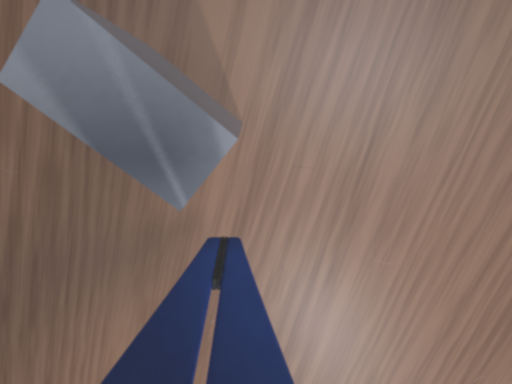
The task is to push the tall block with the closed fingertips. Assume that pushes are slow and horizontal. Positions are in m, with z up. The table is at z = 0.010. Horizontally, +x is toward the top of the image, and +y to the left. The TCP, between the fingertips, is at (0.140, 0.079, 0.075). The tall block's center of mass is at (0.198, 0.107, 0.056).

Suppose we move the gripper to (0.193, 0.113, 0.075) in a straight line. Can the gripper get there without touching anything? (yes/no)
no
